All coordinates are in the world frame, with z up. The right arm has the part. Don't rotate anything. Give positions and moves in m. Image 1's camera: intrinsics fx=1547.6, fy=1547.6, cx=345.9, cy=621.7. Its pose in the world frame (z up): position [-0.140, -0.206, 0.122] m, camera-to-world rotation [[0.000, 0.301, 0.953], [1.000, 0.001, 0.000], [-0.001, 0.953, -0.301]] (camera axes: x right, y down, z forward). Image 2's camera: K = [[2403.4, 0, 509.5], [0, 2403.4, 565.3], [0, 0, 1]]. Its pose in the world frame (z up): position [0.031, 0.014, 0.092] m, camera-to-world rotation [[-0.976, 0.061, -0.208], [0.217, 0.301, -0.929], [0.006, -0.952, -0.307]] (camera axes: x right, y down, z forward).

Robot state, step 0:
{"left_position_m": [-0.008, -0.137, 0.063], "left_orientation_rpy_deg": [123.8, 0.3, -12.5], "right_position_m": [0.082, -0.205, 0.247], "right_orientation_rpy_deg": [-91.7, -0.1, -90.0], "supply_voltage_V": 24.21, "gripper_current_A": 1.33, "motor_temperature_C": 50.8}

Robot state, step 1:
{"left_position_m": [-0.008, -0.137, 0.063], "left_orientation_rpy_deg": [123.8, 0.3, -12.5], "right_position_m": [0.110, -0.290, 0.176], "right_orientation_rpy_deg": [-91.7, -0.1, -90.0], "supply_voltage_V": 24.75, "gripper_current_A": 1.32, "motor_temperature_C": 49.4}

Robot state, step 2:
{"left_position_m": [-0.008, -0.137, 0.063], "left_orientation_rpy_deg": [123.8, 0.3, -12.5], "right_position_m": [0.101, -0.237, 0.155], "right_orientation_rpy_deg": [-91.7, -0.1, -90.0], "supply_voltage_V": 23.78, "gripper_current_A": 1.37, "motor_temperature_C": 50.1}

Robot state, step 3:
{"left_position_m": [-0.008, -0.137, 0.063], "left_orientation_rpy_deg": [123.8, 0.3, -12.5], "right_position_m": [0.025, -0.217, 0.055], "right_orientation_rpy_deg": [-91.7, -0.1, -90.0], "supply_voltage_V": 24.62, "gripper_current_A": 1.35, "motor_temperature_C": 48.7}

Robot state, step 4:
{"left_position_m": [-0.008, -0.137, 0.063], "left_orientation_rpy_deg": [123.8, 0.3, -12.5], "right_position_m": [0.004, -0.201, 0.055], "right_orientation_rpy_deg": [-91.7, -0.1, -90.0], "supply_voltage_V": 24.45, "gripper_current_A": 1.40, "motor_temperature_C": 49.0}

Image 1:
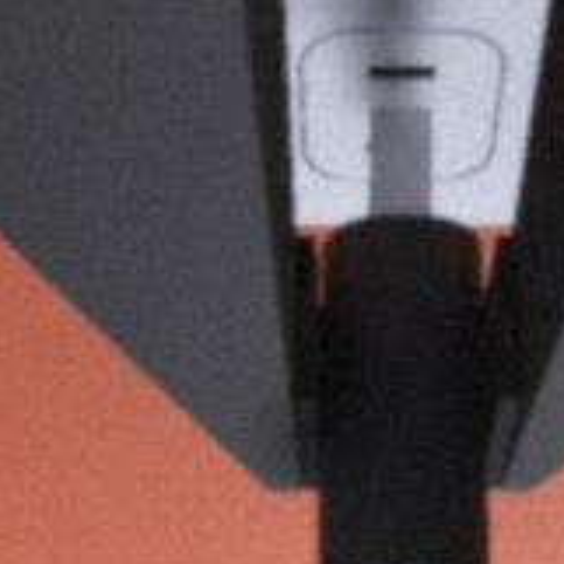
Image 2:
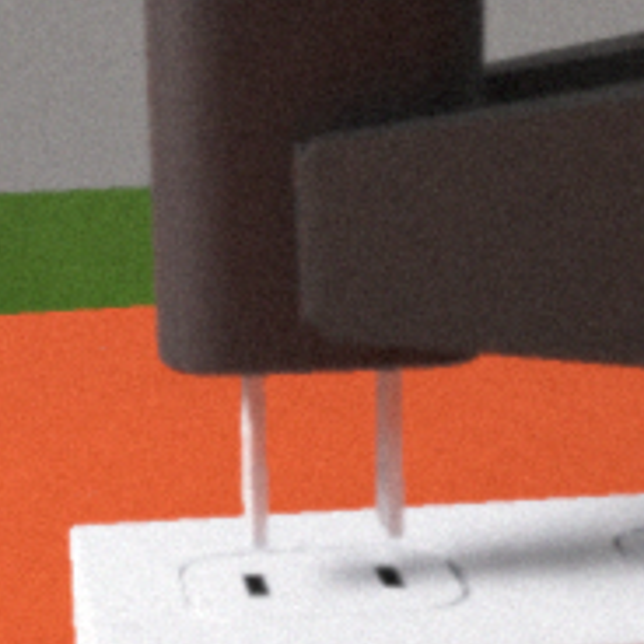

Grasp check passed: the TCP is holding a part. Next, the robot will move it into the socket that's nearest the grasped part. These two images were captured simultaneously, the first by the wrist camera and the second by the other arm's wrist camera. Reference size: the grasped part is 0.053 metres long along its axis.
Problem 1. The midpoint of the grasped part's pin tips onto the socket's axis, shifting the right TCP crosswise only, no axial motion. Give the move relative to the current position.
[0.000, 0.000, 0.000]
